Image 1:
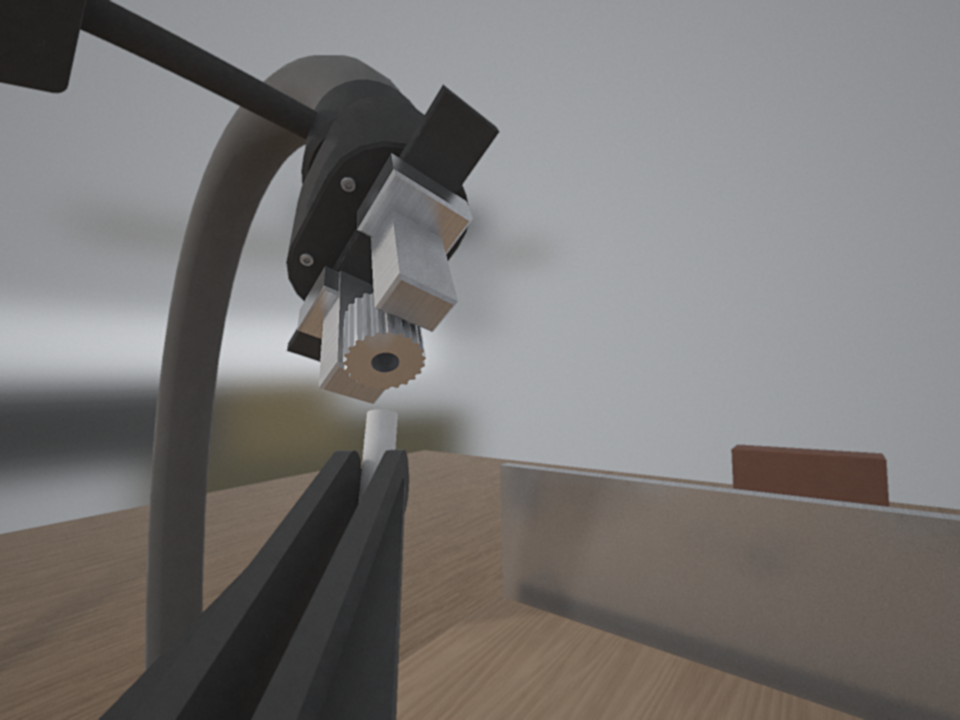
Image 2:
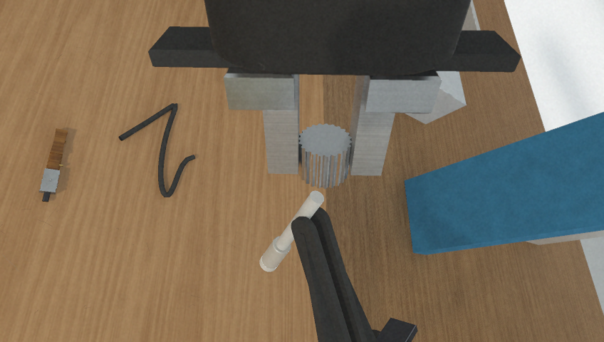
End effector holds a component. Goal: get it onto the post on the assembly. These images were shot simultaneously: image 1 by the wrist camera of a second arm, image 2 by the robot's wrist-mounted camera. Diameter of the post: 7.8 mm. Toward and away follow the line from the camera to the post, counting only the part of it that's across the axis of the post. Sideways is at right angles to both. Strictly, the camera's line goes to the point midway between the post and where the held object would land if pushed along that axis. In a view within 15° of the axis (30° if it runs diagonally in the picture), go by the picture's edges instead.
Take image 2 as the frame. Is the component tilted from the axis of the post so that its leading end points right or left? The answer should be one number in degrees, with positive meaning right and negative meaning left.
22
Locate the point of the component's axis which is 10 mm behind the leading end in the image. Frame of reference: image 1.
(383,339)
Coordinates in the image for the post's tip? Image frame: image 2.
(317,197)
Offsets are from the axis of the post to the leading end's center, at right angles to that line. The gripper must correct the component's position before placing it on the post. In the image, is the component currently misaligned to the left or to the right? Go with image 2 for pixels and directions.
To the left
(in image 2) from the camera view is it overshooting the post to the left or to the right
to the left
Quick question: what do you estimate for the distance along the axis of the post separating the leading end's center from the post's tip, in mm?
17
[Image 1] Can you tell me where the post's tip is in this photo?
(382,413)
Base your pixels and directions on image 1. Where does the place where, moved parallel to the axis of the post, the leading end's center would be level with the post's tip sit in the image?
(380,419)
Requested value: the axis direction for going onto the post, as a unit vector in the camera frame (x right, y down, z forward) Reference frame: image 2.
[-0.38, 0.61, 0.69]
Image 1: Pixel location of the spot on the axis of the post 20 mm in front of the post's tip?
(388,345)
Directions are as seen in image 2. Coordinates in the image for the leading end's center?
(323,171)
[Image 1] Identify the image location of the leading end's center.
(385,362)
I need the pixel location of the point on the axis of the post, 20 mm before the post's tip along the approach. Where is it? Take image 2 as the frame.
(335,172)
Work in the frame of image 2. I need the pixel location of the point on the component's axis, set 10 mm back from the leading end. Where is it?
(324,154)
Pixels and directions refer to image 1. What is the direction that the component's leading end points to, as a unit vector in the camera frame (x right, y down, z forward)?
[0.19, 0.70, -0.69]
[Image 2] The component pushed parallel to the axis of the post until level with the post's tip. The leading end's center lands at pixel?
(308,191)
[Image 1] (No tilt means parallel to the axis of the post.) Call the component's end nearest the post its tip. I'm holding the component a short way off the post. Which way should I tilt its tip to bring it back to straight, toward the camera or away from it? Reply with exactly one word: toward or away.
away
